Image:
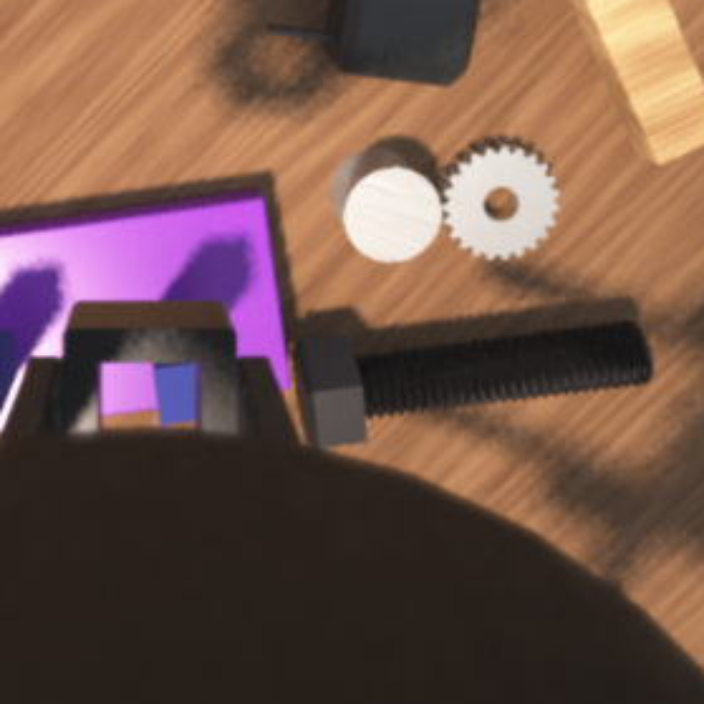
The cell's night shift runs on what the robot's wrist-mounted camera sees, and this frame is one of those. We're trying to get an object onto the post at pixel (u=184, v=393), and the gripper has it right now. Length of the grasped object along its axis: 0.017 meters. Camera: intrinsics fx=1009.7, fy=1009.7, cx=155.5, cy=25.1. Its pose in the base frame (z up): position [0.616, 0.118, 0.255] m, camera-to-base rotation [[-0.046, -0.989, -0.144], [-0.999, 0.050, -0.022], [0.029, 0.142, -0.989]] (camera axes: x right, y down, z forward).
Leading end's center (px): x=148, y=379
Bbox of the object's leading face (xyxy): [70, 300, 226, 459]
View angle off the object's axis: 16°
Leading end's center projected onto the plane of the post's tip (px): x=149, y=288
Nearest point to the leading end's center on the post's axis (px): x=196, y=525
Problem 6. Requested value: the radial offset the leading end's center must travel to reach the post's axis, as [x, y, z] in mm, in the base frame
[-20.1, -5.7, 3.5]
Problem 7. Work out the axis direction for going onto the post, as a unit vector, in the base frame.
[-0.17, -0.02, -0.99]
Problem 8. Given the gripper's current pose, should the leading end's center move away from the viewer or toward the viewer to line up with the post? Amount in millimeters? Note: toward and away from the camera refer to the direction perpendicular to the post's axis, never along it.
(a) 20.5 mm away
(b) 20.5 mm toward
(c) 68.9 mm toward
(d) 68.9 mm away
a
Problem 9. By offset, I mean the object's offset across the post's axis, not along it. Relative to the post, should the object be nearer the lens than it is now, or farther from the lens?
Farther
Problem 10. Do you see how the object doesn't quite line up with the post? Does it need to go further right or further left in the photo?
It needs to go further right.
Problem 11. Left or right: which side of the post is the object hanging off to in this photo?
left
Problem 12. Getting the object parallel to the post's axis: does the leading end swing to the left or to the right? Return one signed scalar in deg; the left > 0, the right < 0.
0
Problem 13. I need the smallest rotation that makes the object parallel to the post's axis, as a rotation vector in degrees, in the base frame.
[0, -2, 0]
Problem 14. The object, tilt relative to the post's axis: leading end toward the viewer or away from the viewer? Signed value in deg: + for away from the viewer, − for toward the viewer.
2
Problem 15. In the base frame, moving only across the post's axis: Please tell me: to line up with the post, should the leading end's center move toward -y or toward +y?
-y
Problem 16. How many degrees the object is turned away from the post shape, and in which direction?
8° clockwise
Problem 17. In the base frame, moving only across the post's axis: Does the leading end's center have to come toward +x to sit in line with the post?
No
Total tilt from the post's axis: 2°
